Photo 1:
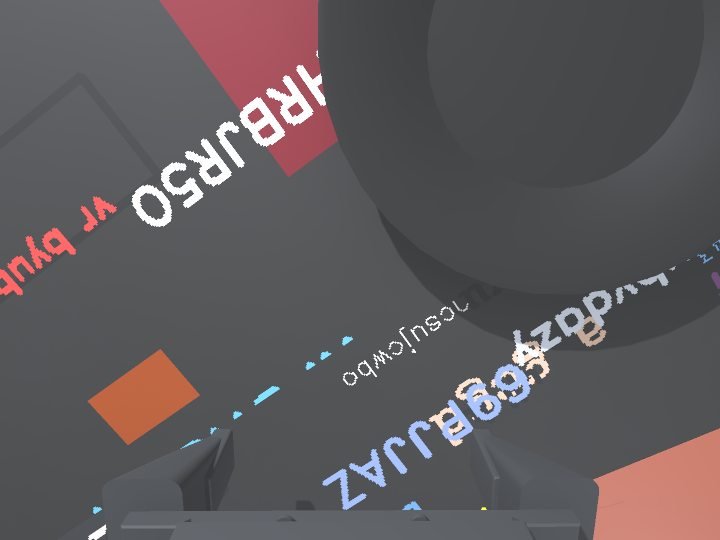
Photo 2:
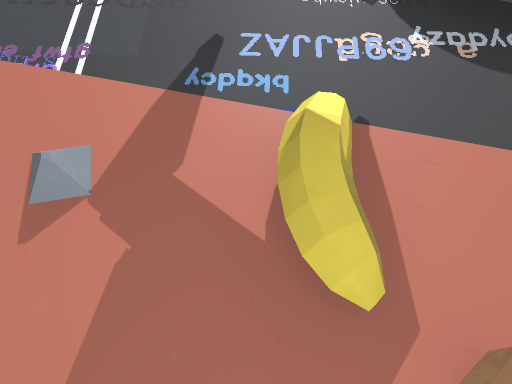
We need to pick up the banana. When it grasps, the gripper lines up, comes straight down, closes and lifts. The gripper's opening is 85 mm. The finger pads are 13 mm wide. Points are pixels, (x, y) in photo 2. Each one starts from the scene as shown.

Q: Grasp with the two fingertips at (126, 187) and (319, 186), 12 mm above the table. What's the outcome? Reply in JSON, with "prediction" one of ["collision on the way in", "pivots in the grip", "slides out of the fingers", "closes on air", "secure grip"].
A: {"prediction": "collision on the way in"}

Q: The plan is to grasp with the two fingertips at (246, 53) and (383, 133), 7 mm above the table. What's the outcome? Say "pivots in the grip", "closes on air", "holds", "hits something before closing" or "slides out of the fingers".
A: slides out of the fingers

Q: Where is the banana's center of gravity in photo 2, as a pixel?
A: (324, 182)

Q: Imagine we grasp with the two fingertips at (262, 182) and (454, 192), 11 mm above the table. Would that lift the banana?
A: Yes.

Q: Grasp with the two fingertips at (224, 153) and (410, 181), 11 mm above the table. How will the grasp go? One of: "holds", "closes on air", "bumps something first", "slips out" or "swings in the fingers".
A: holds

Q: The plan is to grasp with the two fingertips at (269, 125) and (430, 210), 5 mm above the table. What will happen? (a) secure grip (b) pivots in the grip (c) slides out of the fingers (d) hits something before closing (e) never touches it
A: a

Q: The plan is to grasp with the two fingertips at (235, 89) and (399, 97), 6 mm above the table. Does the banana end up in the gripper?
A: No

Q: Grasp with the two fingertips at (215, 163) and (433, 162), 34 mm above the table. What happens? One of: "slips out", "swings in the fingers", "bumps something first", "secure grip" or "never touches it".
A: never touches it

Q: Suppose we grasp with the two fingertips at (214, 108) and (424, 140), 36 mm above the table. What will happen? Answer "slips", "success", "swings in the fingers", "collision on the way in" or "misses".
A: misses
